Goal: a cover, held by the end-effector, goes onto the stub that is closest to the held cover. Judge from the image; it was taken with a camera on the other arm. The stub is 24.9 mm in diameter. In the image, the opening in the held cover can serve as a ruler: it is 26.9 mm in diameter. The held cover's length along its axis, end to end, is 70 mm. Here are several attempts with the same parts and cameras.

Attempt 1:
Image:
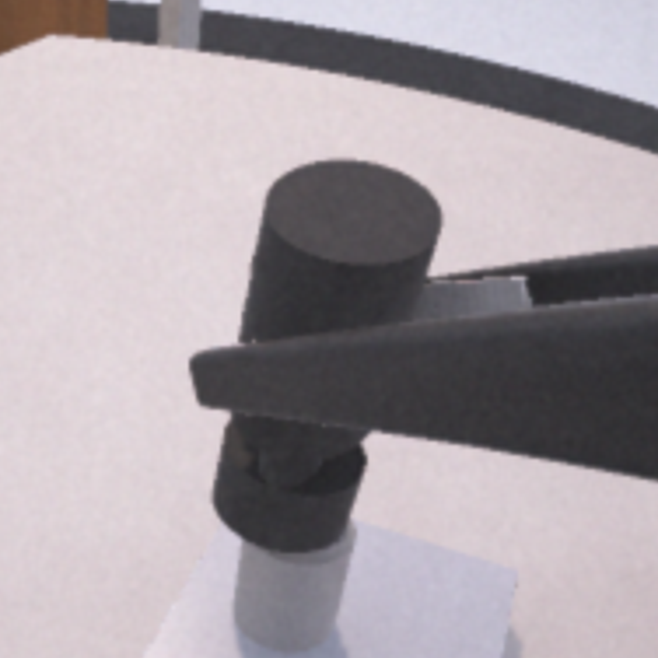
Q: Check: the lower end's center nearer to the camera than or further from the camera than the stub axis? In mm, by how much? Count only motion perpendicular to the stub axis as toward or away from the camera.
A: nearer, 1.4 mm

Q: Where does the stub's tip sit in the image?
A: (301, 519)

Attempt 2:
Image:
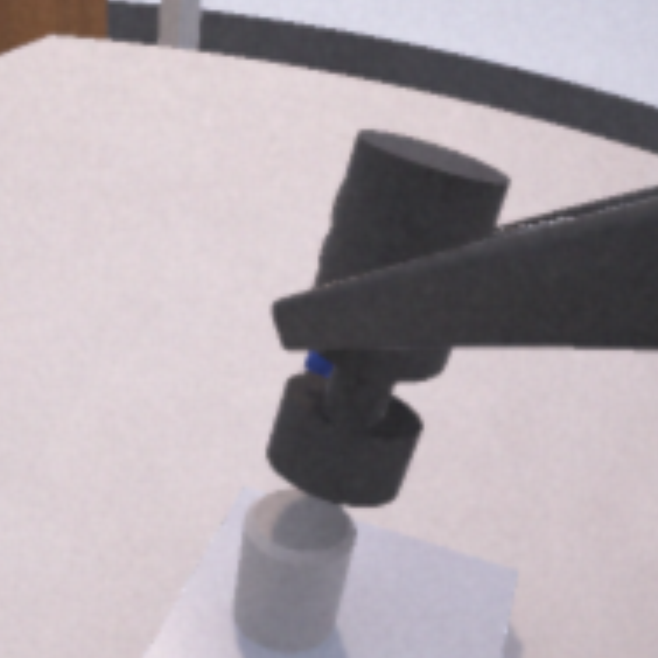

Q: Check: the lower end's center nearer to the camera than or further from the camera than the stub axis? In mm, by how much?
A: further, 4.4 mm

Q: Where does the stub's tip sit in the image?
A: (301, 519)

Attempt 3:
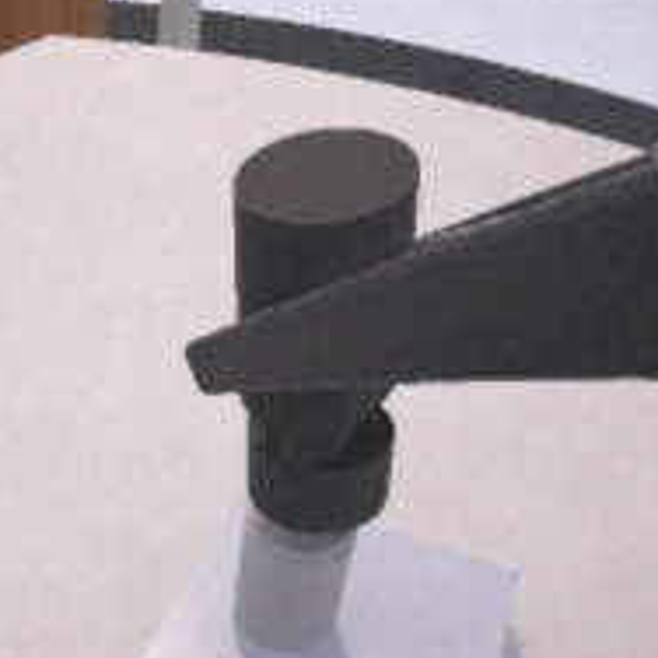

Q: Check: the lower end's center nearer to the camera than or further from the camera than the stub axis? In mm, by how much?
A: nearer, 1.2 mm

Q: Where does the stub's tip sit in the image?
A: (301, 519)

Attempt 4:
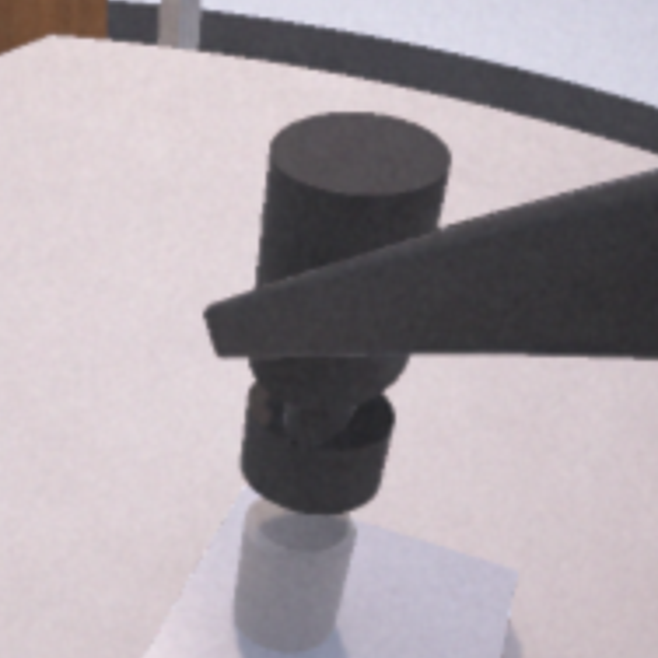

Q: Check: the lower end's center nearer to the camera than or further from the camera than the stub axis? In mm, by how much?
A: 0.0 mm

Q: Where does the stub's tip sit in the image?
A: (301, 519)

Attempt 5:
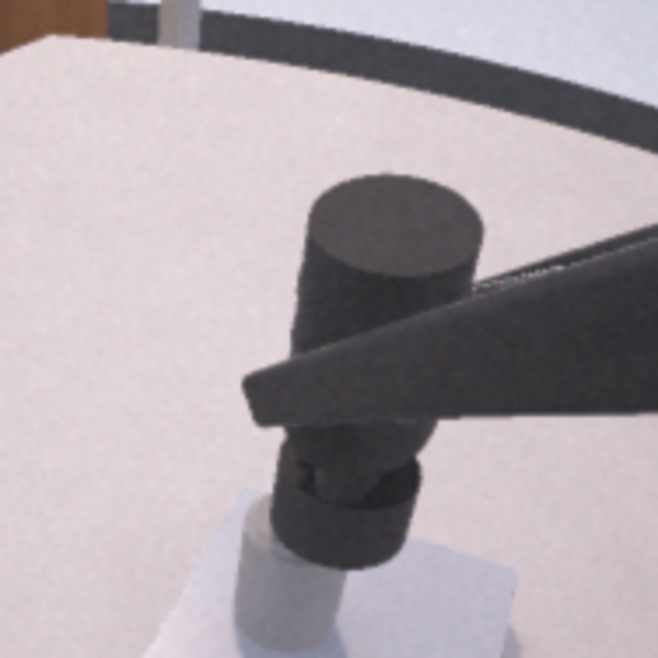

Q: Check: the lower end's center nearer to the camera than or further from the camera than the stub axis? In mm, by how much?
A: nearer, 2.0 mm

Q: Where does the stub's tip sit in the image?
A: (301, 519)

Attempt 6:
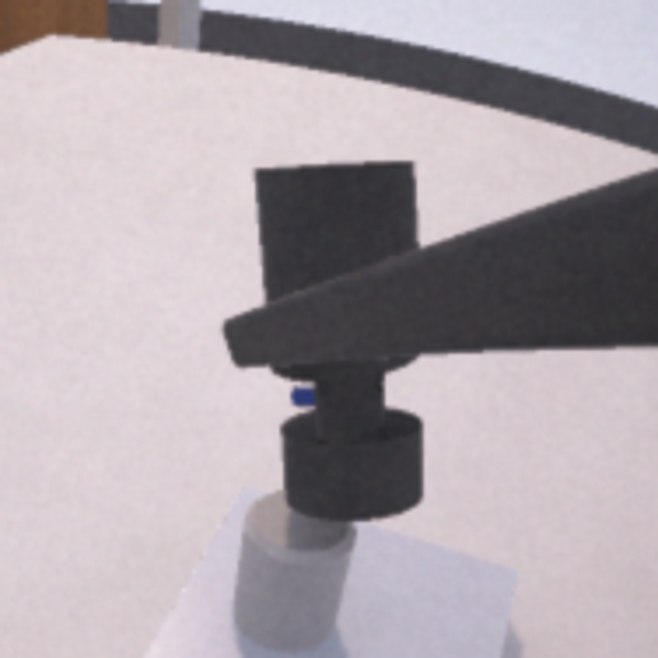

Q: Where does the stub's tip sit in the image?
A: (301, 519)

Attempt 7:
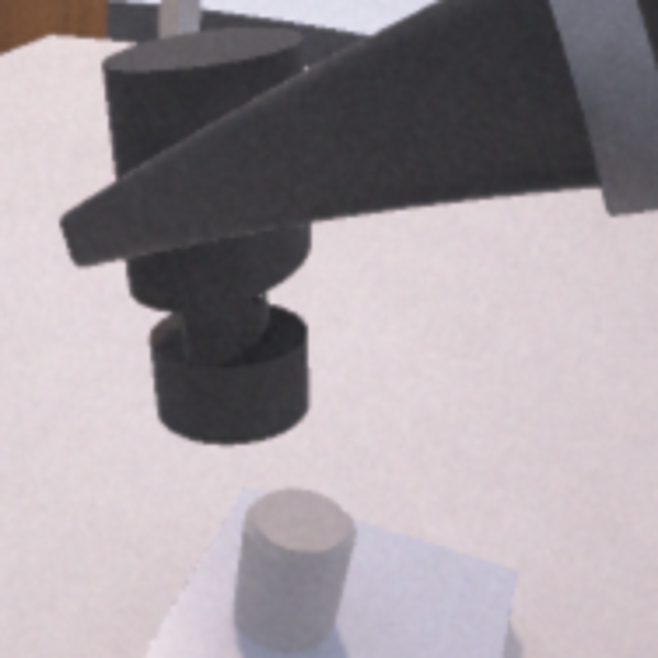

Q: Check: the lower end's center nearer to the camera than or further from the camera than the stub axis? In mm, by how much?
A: nearer, 3.7 mm

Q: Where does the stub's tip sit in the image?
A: (301, 519)
